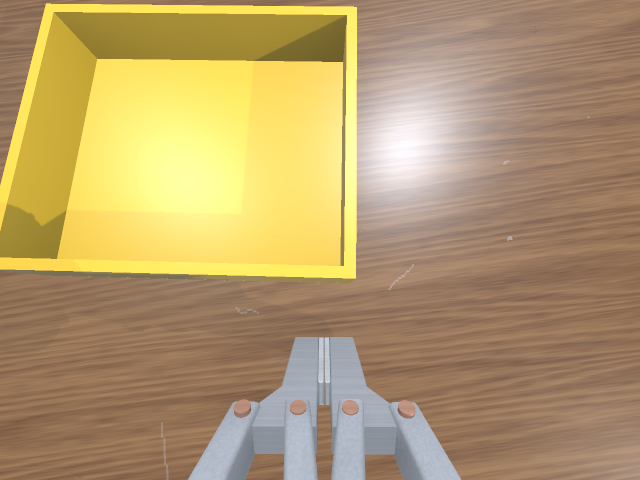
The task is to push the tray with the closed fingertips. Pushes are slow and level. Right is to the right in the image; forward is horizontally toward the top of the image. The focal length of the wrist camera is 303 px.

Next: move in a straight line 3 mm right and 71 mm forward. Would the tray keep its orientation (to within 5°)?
No

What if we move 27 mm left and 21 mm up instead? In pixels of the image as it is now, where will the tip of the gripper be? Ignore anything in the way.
[238, 357]

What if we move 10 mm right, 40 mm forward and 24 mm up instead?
[354, 231]

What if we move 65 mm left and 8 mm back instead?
[154, 369]
